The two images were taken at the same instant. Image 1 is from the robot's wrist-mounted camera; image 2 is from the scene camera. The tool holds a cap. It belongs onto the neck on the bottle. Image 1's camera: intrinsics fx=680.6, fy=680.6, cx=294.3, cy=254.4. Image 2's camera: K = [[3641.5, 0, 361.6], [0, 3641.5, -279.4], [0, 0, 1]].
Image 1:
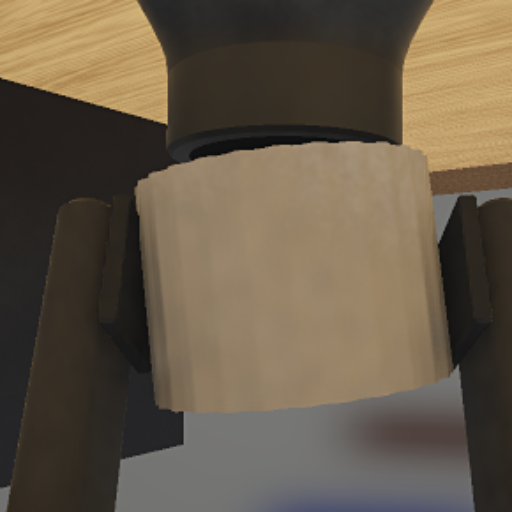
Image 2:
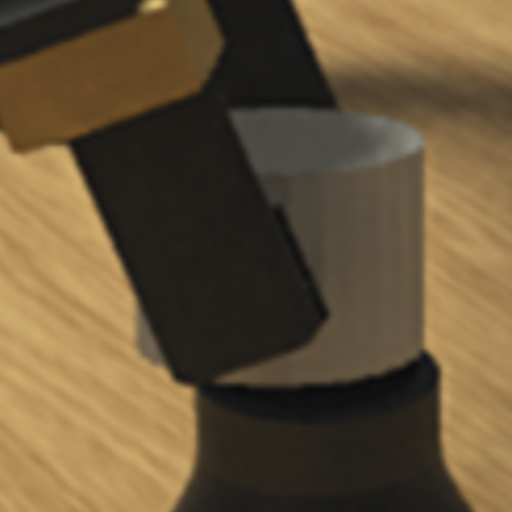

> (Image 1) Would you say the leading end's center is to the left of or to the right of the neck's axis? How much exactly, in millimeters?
left, 0.6 mm
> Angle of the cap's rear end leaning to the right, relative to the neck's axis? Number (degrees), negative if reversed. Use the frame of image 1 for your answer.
+6
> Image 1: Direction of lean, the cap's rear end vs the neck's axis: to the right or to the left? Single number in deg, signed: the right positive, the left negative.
+6
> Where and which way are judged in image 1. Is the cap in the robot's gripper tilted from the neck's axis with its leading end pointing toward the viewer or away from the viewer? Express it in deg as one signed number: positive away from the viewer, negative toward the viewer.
0
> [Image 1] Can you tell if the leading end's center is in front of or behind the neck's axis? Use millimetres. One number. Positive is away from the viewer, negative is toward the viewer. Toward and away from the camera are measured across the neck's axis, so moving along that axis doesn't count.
-5.5
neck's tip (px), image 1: (285, 158)
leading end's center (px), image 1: (281, 177)
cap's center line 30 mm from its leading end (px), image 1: (303, 374)
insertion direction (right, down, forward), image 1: [0.00, -1.00, 0.06]
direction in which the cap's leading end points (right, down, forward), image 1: [-0.11, -0.99, 0.07]
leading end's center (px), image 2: (280, 343)
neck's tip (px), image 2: (317, 368)
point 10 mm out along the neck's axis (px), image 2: (316, 306)
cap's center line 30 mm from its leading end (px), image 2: (279, 149)
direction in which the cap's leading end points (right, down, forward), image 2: [0.00, 0.99, 0.11]
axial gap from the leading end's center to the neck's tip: 4.1 mm
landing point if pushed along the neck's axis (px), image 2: (280, 368)
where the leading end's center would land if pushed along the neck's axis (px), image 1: (281, 151)
